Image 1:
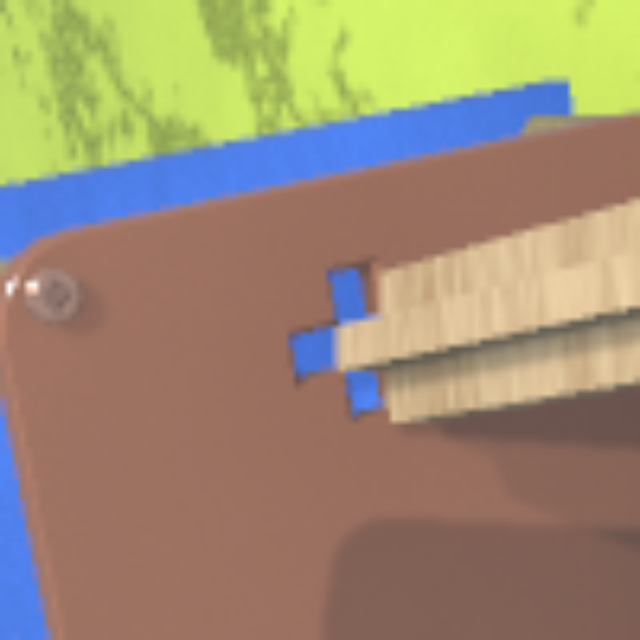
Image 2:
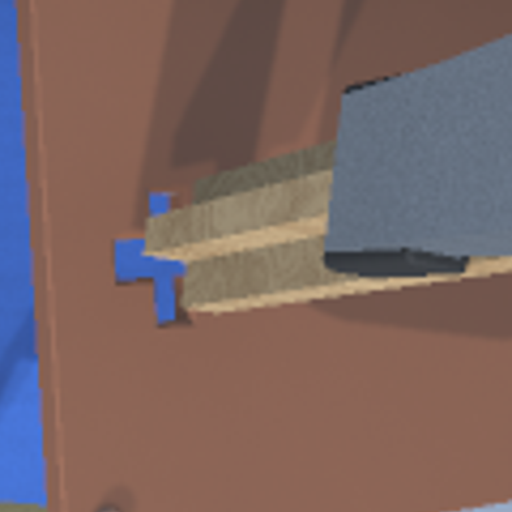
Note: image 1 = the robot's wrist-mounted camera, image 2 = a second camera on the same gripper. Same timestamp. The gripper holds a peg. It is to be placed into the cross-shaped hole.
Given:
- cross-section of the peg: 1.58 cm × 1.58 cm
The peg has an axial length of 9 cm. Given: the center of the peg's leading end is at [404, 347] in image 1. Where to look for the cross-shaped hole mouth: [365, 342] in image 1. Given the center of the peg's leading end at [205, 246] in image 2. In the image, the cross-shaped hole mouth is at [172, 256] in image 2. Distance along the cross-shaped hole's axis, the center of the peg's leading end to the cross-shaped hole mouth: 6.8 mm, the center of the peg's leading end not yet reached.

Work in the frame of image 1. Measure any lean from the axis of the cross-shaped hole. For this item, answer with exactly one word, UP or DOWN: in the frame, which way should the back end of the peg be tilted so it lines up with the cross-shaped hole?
DOWN

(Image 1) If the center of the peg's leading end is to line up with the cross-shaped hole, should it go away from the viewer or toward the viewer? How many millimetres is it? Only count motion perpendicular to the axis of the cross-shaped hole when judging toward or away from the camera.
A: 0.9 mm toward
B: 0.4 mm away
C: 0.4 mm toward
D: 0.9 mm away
A

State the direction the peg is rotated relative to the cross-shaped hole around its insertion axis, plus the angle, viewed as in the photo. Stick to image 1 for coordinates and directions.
clockwise, 12°

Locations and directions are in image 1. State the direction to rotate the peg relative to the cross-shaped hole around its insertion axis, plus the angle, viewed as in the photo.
counterclockwise, 12°

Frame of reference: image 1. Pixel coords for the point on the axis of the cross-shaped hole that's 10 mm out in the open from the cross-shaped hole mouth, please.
[410, 352]

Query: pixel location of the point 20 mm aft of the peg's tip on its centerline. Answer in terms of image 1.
[504, 325]

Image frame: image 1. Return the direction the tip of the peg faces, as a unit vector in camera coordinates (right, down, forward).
[-0.60, 0.12, 0.79]

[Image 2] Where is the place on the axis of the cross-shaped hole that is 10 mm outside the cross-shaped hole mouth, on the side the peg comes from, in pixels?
[220, 253]

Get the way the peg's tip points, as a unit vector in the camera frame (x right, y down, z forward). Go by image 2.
[-0.51, 0.08, 0.85]

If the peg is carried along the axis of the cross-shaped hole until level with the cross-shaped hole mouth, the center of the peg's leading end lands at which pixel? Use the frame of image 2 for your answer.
[172, 249]

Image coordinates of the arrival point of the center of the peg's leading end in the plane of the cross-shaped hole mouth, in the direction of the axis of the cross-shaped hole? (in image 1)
[373, 341]

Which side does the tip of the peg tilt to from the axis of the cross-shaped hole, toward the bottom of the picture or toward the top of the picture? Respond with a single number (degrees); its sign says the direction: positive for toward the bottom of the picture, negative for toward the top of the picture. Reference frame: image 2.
3

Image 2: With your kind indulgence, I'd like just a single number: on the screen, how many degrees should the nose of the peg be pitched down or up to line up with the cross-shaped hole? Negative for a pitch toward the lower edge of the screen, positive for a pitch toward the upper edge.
+3°
